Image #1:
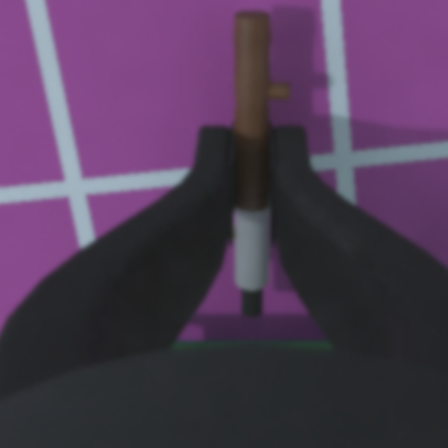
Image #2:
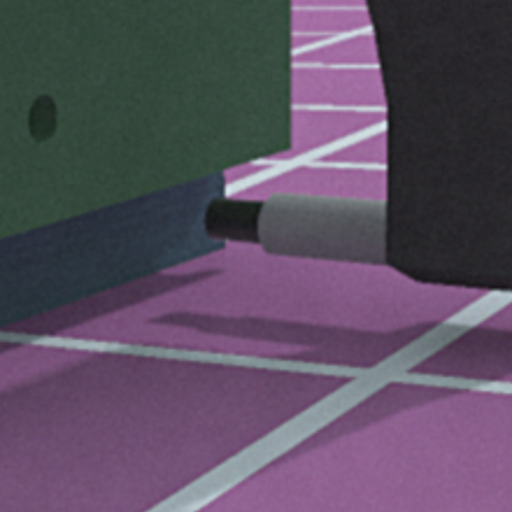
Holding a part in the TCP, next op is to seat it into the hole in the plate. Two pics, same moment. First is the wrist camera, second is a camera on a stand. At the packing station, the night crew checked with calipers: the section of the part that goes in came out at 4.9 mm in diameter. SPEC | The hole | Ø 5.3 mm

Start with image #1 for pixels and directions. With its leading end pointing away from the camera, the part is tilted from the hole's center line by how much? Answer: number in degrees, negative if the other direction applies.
0
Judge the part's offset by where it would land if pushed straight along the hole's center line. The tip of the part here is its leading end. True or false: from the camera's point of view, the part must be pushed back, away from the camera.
False
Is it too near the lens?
No
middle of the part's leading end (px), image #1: [252, 310]
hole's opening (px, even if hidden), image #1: [381, 379]
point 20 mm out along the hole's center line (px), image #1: [387, 293]
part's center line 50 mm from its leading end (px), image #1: [252, 89]
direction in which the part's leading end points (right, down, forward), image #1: [0.00, 0.94, 0.35]
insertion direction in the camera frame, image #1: [0.00, 0.94, 0.35]
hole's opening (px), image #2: [43, 118]
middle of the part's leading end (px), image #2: [215, 218]
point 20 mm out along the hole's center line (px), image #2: [207, 127]
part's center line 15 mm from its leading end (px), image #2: [335, 229]
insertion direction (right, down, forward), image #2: [-0.72, -0.13, 0.69]
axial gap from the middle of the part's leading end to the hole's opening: 5.2 mm
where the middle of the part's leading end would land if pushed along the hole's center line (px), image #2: [175, 215]
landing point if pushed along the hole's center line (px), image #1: [252, 331]
